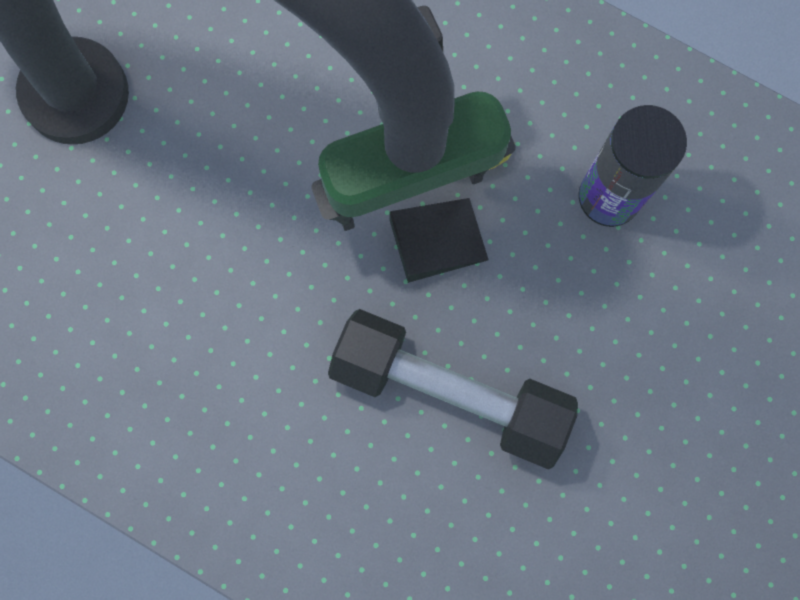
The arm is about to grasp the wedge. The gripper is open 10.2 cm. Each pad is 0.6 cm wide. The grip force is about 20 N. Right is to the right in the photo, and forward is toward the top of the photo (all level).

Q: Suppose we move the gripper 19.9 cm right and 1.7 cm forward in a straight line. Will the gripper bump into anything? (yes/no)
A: yes
